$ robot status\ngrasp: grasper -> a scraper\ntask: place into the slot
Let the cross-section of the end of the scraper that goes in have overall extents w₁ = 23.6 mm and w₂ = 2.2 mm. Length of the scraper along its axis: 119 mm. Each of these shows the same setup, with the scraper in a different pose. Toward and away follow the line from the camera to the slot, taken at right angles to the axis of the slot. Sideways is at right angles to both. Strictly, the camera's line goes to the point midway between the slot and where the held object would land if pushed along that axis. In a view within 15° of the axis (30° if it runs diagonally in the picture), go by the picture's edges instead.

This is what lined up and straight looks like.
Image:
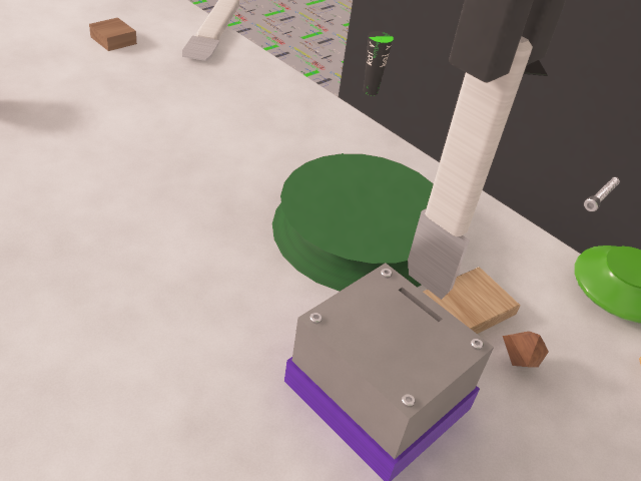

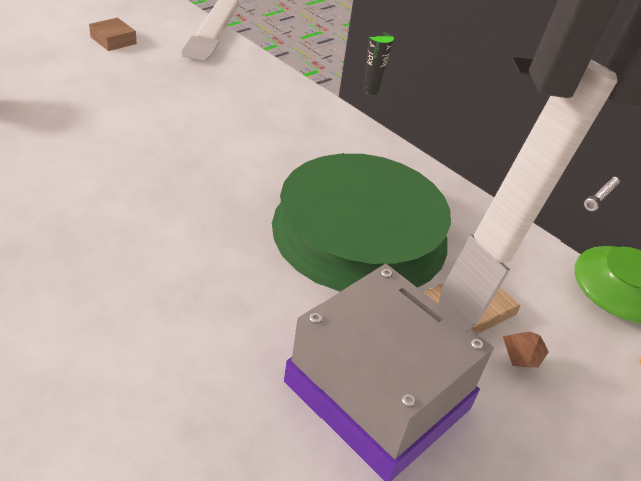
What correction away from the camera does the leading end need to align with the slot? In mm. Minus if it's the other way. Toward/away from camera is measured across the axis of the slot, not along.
5.4
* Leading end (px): [451, 317]
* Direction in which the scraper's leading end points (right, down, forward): [-0.34, 0.81, 0.47]

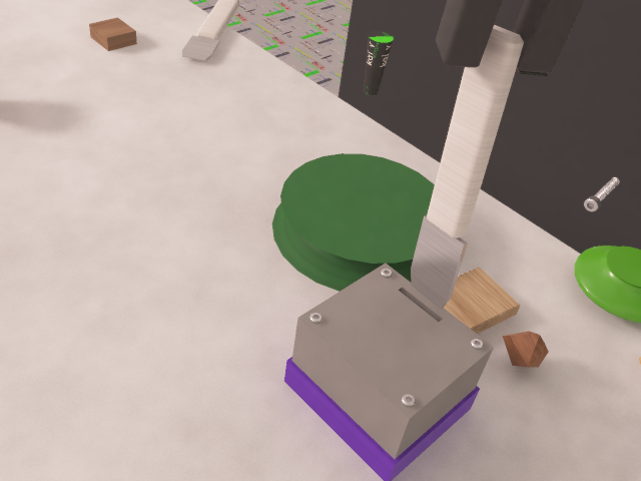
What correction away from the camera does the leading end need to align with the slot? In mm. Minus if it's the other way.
1.4
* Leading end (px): [426, 297]
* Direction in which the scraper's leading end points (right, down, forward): [-0.13, 0.83, 0.54]

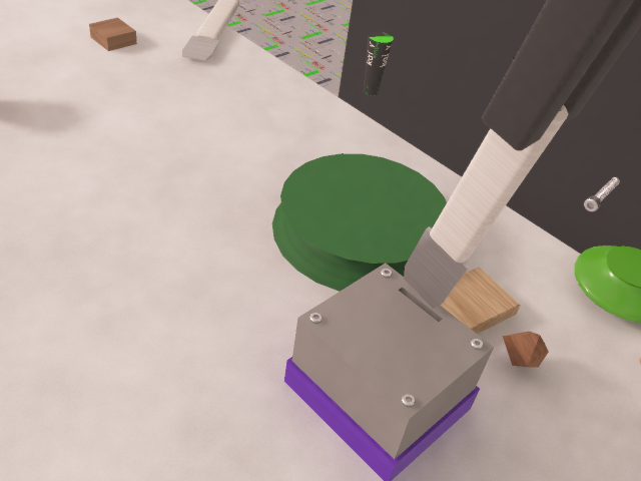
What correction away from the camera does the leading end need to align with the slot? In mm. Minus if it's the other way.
-2.3
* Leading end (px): [418, 292]
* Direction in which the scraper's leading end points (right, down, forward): [-0.21, 0.58, 0.79]

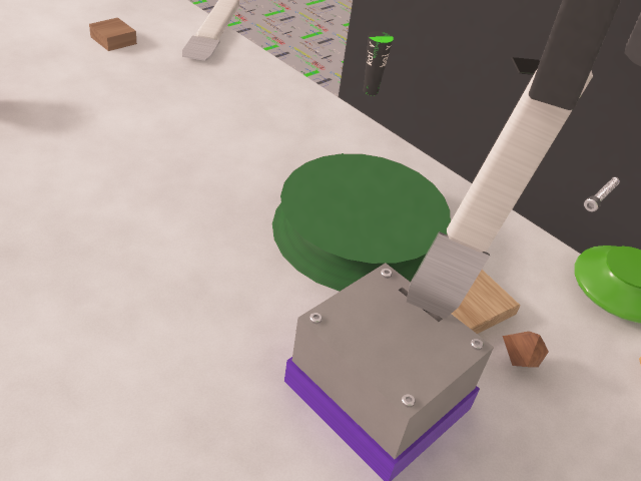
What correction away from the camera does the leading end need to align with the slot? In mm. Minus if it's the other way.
5.3
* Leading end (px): [425, 309]
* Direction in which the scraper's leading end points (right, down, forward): [-0.38, 0.82, 0.43]

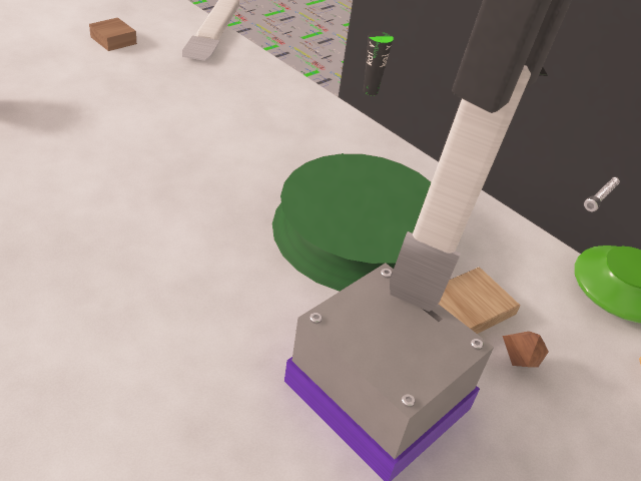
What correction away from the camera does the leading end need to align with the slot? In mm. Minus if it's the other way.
2.7
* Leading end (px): [410, 302]
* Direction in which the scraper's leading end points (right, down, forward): [-0.18, 0.74, 0.65]

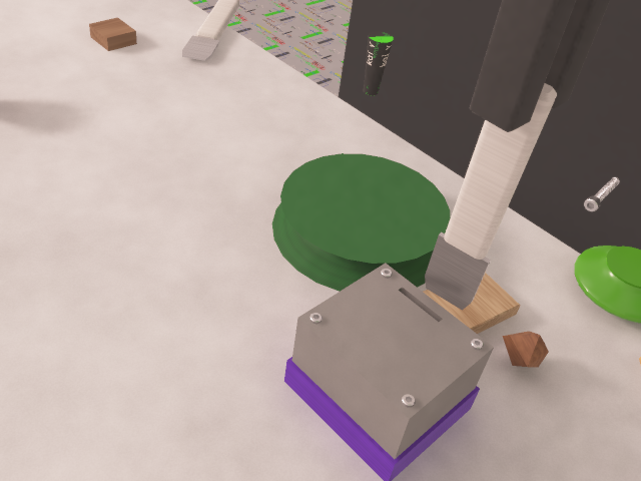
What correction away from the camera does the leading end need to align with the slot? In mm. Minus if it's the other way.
-6.4
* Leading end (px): [444, 298]
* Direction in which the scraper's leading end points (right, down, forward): [-0.09, 0.65, 0.75]

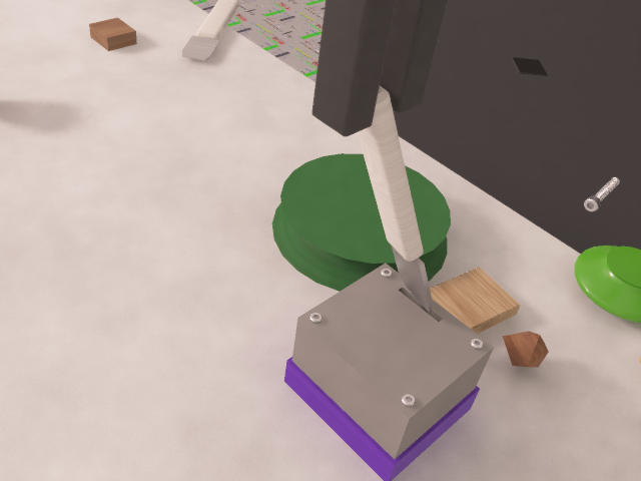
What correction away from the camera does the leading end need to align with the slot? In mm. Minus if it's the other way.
-1.0
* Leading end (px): [417, 298]
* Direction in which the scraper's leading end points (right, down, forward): [0.25, 0.64, 0.72]
